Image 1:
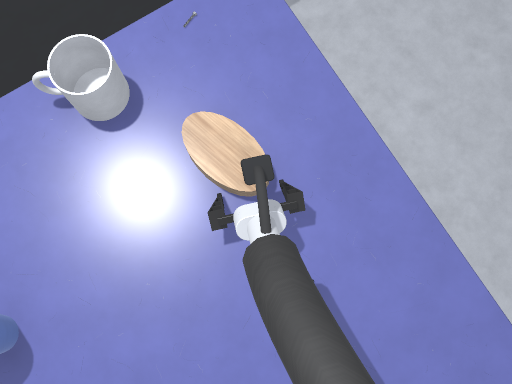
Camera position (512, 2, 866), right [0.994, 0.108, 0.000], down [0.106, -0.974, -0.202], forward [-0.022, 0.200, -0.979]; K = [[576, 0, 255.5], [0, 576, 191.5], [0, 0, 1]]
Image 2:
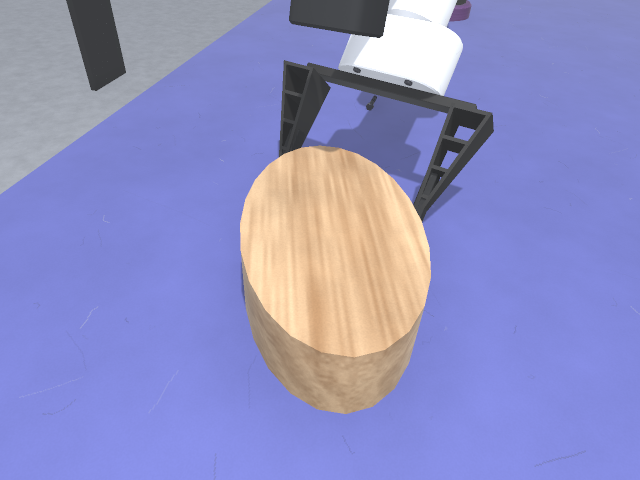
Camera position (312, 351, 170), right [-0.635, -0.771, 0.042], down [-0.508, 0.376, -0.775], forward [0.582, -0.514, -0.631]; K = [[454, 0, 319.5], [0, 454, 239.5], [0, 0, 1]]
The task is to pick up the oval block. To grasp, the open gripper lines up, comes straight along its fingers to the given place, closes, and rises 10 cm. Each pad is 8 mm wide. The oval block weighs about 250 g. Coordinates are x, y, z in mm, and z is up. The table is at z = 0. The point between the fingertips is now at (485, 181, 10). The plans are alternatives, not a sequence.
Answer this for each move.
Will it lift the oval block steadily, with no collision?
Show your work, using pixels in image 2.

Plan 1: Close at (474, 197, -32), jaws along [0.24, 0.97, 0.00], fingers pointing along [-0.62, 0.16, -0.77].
Open fingertips: (268, 283) and (388, 248)
Their height above the table: -32 mm
Way in: a finger hits the table at (247, 215).
Answer: No

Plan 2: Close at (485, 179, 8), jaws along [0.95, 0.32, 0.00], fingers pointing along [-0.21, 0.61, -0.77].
Open fingertips: (288, 176) and (409, 222)
Their height above the table: 8 mm
Way in: clear.
The fingers overlap it by 15 mm from their tips.
They meet a corner or a slope.
That's too steep for friction to hold.
Answer: No
